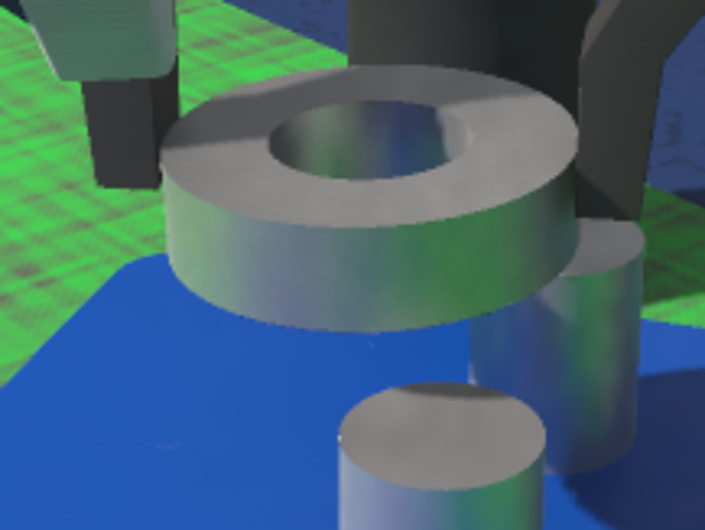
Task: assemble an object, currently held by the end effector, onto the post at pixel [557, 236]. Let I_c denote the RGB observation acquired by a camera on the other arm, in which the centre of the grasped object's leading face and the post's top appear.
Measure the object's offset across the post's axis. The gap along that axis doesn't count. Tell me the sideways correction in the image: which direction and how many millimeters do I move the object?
Right, 24.3 mm
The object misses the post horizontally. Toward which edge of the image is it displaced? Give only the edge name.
left
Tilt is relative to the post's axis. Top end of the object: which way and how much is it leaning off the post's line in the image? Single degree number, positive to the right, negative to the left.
-2°
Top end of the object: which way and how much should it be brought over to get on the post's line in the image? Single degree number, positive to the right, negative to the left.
2°
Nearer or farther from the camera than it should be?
nearer
